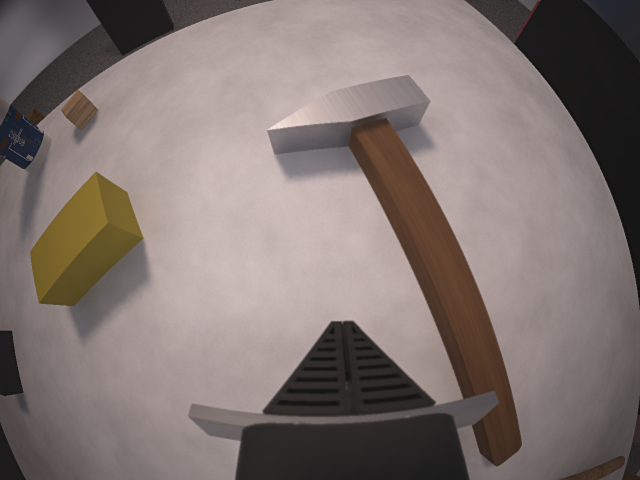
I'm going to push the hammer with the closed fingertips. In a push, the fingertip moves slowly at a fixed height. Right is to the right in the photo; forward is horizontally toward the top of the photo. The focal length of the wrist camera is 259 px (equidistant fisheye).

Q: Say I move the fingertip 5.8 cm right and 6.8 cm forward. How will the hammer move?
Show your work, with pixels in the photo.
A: The push goes from (341, 326) to (440, 195).
In the photo, it goes mostly up.
The center of mass is at (375, 132).
The push's line passes right of the center of mass.
Pushing up, right of the center of mass, turns it counterclockwise.
Answer: It slides, and turns counterclockwise by about 25° (seen from above).

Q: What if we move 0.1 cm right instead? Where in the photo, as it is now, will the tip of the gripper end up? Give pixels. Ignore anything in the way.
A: (344, 326)
